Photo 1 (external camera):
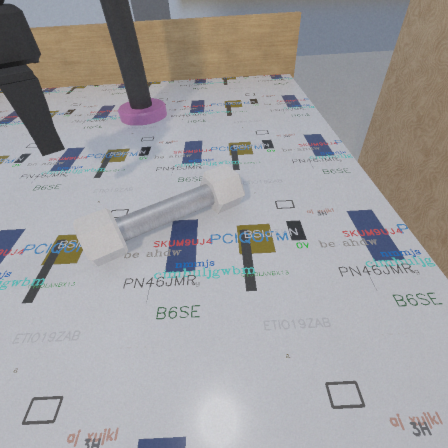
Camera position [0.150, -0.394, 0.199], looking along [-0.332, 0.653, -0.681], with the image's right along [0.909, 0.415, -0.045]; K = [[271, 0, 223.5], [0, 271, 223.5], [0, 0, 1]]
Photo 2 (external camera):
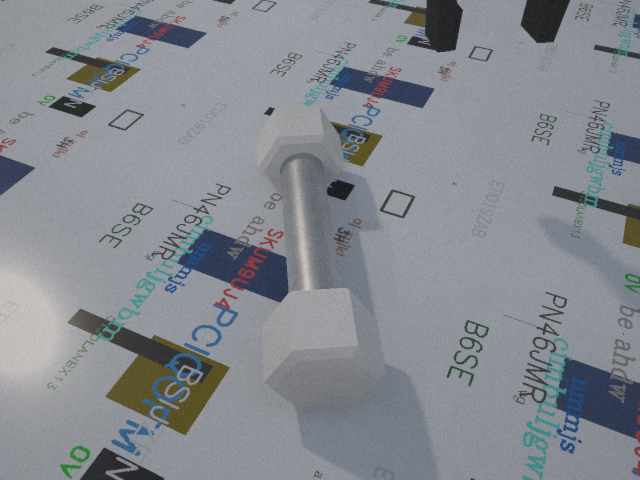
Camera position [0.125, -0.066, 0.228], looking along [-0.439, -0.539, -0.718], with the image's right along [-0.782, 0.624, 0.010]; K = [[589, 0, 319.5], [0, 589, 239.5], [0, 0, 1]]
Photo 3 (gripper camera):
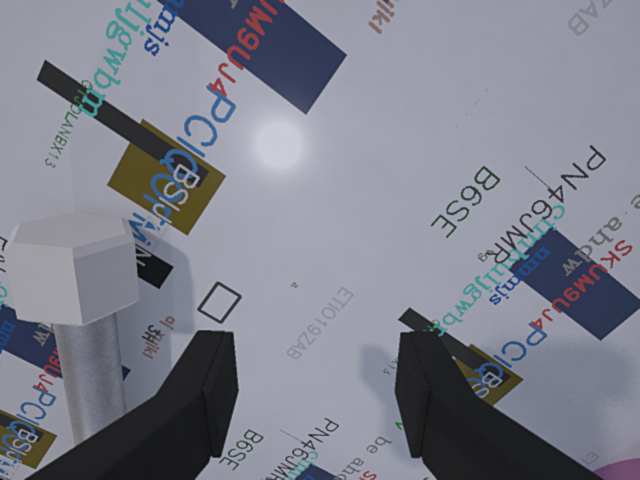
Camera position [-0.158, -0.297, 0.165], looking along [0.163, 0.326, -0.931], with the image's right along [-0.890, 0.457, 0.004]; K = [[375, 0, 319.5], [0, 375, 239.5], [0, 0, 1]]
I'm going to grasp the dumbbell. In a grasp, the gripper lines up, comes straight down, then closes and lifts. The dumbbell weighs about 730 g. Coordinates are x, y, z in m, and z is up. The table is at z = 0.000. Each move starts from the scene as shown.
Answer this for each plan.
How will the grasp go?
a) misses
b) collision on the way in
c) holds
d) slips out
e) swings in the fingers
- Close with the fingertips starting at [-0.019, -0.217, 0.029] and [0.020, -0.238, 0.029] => d
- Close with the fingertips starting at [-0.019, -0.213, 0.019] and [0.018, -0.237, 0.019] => c
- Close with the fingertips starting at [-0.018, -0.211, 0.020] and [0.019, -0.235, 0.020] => c
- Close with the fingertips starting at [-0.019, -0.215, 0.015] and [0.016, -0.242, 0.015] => c
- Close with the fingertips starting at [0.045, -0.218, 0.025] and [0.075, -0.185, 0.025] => a
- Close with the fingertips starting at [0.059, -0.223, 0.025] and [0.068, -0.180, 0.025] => b
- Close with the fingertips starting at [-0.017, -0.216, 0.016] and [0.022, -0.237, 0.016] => c
